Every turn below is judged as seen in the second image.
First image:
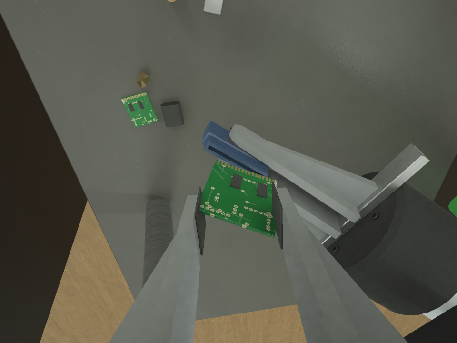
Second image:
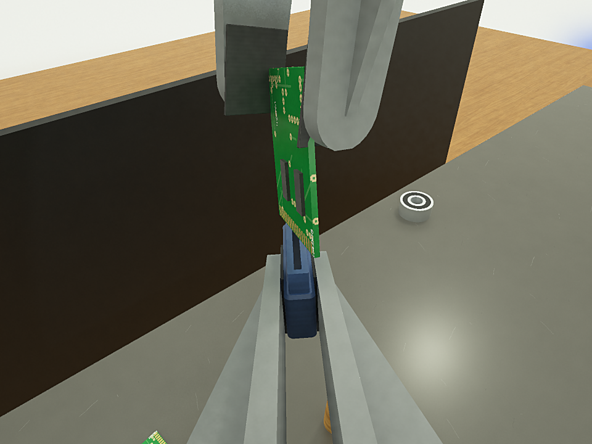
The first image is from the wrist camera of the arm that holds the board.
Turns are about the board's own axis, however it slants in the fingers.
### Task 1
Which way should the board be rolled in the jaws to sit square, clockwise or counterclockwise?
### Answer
Counterclockwise
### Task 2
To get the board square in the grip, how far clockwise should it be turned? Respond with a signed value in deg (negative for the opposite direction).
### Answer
-22
